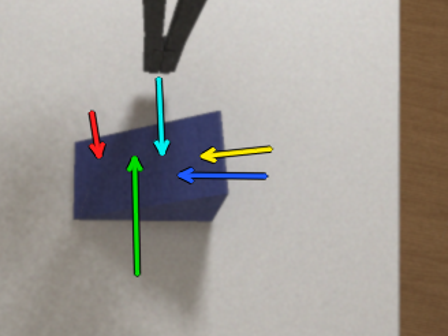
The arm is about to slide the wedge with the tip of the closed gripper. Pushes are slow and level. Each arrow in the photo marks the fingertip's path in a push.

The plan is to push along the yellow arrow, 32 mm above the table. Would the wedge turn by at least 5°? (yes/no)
no
